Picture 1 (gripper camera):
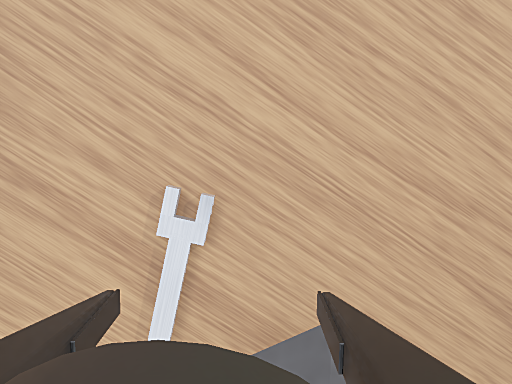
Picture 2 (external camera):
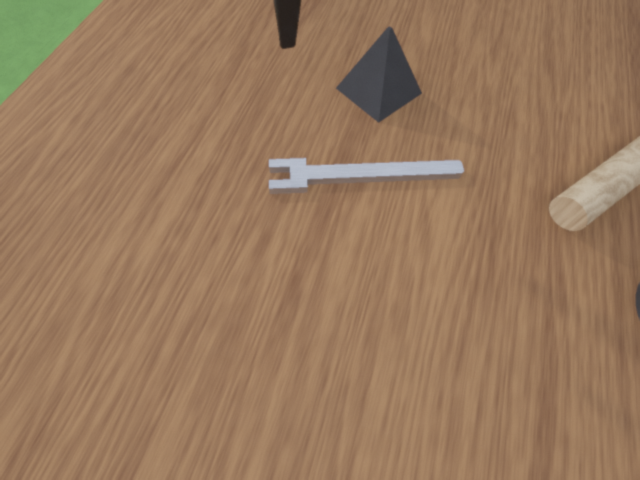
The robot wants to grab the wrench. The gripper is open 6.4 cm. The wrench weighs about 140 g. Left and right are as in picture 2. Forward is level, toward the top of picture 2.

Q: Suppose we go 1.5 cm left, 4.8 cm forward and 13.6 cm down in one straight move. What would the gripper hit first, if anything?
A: The table
